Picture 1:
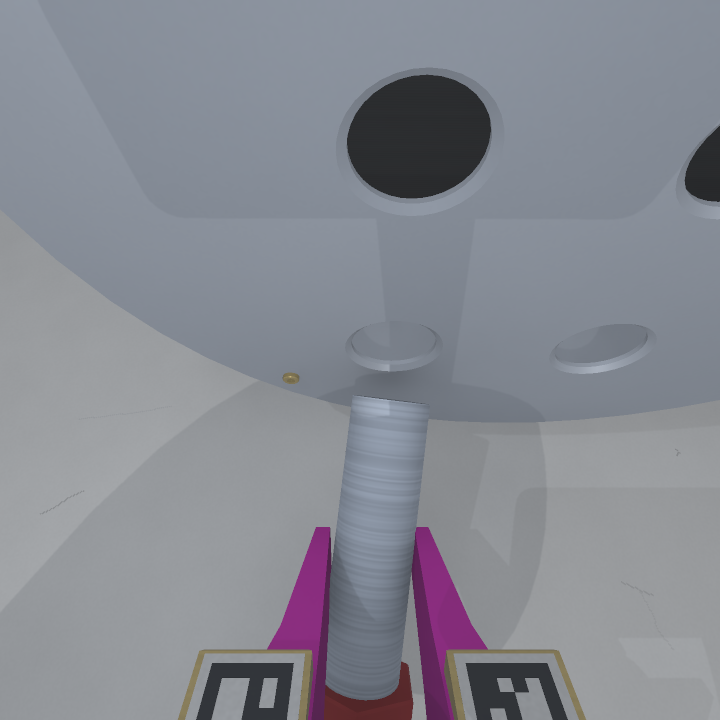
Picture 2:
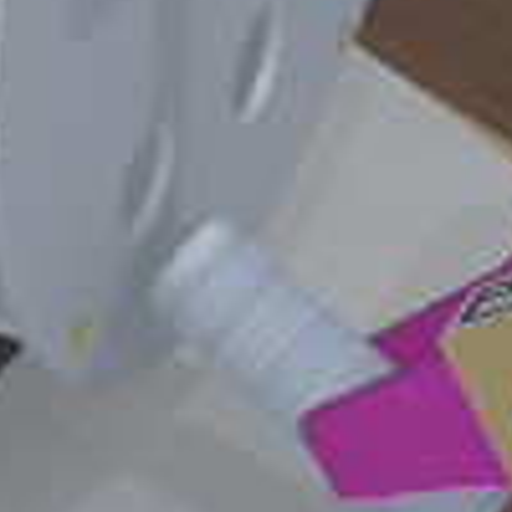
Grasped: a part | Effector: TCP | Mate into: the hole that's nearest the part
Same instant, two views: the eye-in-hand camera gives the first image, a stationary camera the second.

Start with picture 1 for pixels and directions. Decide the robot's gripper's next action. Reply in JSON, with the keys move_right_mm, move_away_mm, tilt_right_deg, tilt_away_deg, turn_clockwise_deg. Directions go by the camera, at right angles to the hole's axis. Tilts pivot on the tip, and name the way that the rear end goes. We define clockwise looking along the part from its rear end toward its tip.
{"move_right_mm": 0.9, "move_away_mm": -11.8, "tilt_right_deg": 8, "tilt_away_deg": -25, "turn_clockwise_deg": 0}
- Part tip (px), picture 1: (391, 399)
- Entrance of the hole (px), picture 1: (393, 348)
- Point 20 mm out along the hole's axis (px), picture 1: (396, 434)
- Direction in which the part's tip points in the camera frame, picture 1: [0.12, -0.99, 0.06]
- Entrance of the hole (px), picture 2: (148, 178)
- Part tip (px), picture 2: (182, 258)
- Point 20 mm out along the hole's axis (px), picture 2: (269, 213)
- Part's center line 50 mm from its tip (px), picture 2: (427, 475)
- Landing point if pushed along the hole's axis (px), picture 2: (141, 246)
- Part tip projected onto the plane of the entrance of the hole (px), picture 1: (390, 373)
